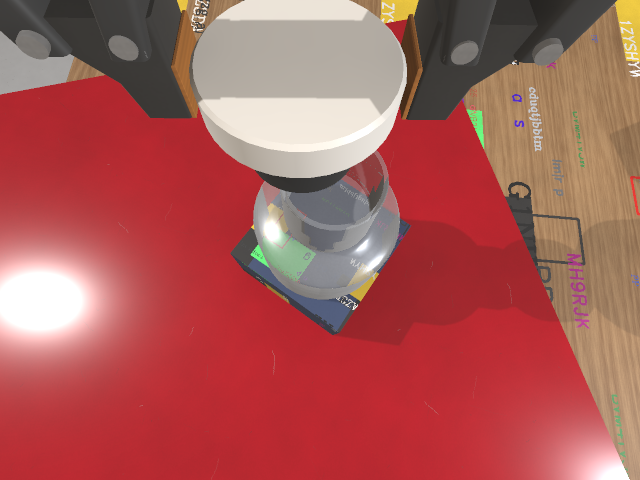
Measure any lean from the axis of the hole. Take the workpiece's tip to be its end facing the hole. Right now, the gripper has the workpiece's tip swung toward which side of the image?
Right
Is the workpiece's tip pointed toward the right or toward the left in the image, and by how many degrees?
Toward the right, 2°
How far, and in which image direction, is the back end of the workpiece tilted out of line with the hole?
2° to the left
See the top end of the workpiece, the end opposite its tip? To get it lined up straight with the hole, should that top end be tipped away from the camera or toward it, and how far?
Toward the camera, 7 degrees.
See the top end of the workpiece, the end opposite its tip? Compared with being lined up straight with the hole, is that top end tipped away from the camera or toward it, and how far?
Away from the camera, 7 degrees.
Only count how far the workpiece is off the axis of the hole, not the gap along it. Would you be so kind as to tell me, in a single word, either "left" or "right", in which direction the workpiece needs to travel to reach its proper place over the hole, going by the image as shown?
right
